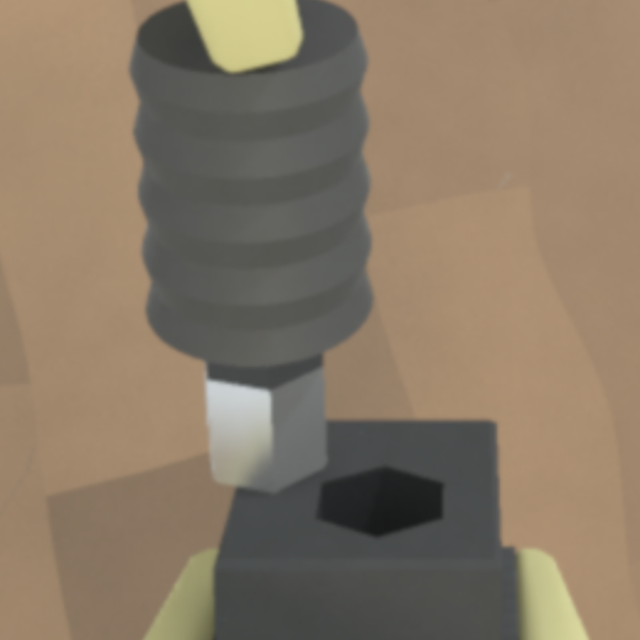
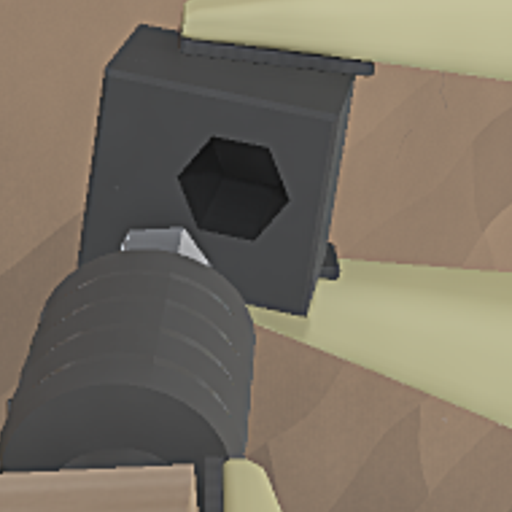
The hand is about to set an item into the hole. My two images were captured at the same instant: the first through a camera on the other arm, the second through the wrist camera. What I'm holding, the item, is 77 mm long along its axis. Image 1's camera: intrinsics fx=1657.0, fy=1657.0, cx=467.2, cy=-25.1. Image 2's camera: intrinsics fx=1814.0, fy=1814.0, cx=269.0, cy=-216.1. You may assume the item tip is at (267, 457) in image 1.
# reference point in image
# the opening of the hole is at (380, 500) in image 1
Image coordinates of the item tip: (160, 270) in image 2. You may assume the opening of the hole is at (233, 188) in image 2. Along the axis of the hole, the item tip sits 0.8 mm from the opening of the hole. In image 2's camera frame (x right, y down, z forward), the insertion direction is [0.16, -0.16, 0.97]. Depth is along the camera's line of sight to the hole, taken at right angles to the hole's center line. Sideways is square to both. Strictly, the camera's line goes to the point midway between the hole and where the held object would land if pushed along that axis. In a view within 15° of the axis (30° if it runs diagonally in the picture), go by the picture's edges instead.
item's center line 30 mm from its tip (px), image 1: (253, 161)
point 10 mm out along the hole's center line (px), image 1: (379, 395)
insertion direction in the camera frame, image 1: [0.00, 0.98, 0.19]
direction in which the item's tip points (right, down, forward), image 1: [0.00, 0.95, 0.31]
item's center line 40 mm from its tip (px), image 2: (119, 466)
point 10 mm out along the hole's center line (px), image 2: (216, 224)
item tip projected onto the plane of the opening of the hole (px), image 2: (162, 267)
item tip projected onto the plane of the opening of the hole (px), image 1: (267, 464)
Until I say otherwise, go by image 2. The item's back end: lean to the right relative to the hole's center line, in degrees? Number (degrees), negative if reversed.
7
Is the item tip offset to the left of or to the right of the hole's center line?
left
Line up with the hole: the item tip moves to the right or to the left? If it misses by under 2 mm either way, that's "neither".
right
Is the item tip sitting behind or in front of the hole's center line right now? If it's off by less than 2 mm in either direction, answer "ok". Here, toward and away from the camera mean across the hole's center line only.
behind
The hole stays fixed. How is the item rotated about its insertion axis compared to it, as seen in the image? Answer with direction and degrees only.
counterclockwise 13 degrees
